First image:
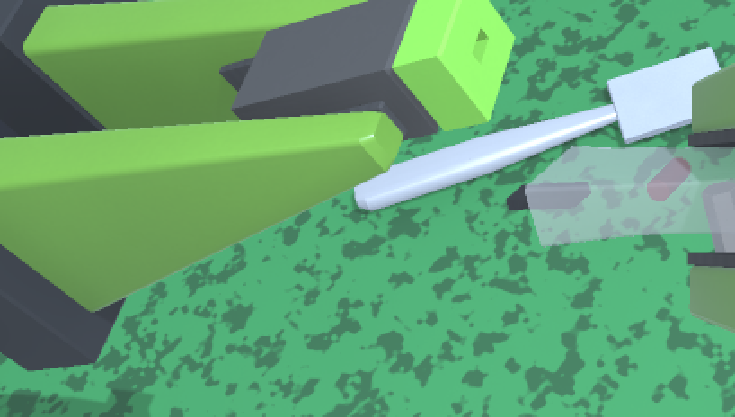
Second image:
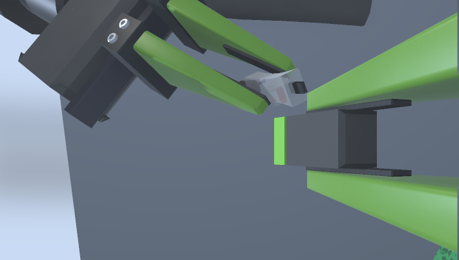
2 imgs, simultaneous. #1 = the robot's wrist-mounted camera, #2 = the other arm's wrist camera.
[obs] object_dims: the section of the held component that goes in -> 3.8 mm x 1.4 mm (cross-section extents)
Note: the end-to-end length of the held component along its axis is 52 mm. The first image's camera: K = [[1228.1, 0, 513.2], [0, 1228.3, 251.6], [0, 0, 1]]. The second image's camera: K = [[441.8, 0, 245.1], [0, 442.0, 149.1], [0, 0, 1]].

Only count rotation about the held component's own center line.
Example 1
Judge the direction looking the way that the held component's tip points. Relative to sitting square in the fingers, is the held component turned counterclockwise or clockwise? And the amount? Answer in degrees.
27.1° counterclockwise

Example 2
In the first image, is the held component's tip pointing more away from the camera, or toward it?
away

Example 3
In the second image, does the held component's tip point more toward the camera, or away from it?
toward

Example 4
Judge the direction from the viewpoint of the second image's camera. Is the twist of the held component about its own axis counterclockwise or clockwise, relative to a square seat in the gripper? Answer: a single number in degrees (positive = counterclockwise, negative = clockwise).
-27.1
